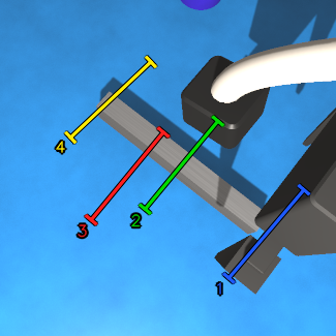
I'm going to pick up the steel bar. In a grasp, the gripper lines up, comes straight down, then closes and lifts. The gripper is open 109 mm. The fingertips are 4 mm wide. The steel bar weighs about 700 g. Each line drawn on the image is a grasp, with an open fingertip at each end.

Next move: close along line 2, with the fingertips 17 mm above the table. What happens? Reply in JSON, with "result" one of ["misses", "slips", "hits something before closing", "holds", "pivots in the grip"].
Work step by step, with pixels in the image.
Open fingertips: [145, 209] and [217, 121]
Way in: clear.
The fingers overlap it by 9 mm from their tips.
Width at the pads: 18 mm
Once gripped, the pads press on it head-on.
Weight: about 700 g
Center of mass: [178, 163], 3 mm horizontally from the middle of where it's gripped
The pads can hold that.
Answer: {"result": "holds"}
